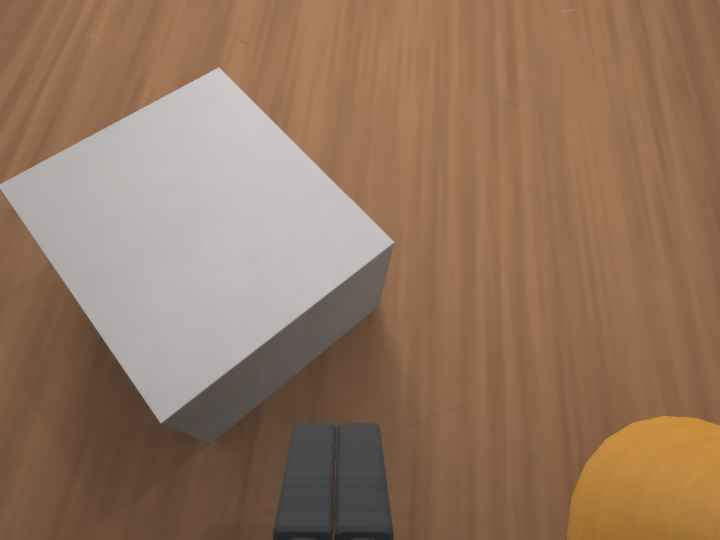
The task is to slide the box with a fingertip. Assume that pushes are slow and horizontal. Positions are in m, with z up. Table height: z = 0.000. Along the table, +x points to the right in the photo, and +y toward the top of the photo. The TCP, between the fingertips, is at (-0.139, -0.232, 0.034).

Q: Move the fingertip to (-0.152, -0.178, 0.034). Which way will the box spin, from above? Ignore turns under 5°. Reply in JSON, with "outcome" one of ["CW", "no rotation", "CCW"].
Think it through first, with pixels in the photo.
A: The push goes from (335, 479) to (285, 238).
In the photo, it goes mostly up.
The center of mass is at (215, 253). Projected to the push's height, it's at (202, 228).
The push's line passes right of the center of mass.
Pushing up, right of the center of mass, turns it counterclockwise.
Answer: {"outcome": "CCW"}

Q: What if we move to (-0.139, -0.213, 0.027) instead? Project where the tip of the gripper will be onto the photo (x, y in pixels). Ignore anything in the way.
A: (337, 389)

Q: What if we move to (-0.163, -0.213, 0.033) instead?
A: (224, 382)
